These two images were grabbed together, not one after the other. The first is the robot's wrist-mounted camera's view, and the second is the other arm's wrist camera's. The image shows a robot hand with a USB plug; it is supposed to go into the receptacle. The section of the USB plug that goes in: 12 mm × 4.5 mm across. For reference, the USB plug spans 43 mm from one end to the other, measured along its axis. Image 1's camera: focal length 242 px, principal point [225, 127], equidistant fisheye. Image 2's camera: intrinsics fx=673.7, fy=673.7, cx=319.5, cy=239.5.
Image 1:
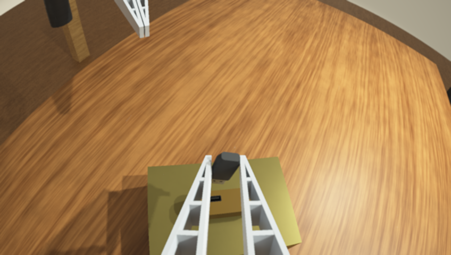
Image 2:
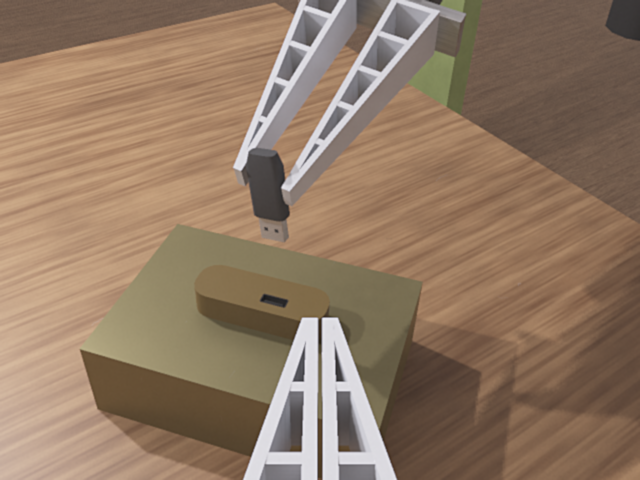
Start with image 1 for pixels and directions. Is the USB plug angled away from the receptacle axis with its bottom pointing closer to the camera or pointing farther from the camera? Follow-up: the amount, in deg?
1 degree farther
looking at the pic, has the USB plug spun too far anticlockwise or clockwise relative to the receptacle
clockwise
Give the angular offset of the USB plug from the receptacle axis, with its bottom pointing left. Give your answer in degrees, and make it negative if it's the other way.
9
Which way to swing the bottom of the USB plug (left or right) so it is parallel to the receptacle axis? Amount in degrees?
9 degrees right
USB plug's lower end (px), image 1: [216, 181]
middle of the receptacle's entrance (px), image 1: [214, 198]
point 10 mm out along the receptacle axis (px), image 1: [214, 195]
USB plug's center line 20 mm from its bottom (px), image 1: [222, 171]
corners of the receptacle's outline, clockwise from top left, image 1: [207, 197], [220, 195], [221, 200], [207, 201]
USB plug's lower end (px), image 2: [275, 237]
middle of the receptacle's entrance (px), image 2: [274, 300]
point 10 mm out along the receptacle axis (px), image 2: [273, 285]
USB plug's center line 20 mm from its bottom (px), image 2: [269, 199]
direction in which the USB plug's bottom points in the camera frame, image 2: [0.09, 0.82, 0.56]
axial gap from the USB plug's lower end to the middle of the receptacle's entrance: 40.5 mm
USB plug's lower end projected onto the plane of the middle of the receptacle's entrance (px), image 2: [276, 301]
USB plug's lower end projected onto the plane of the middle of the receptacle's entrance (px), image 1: [212, 198]
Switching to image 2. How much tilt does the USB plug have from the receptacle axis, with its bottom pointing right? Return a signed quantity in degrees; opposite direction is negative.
6
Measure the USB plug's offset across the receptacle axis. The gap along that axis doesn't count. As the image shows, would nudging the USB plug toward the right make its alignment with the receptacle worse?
Yes
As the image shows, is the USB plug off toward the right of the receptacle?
Yes
